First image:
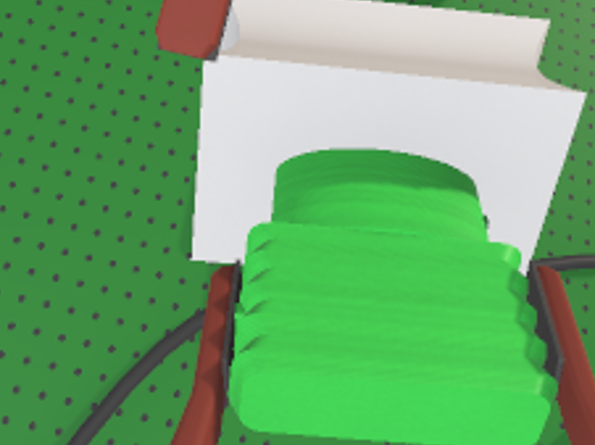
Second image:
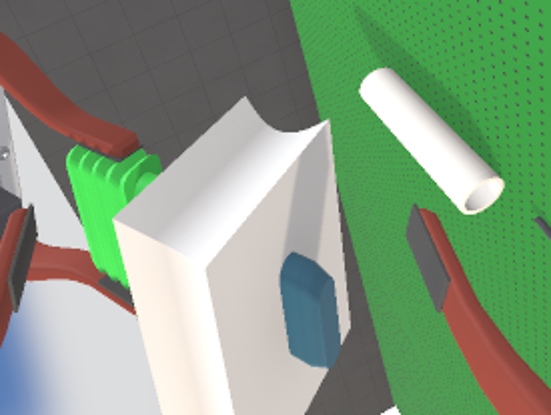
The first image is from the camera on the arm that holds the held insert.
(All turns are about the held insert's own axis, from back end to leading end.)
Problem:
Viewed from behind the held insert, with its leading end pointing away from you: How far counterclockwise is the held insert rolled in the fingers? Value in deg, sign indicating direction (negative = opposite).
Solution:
-7
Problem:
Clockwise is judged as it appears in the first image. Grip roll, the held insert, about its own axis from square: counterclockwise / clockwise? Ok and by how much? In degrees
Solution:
7 degrees clockwise
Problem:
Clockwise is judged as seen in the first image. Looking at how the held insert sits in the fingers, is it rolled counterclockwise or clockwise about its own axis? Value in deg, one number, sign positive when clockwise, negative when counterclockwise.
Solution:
+7
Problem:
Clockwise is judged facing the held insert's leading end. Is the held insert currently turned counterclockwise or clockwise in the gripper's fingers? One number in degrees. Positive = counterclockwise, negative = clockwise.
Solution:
+7
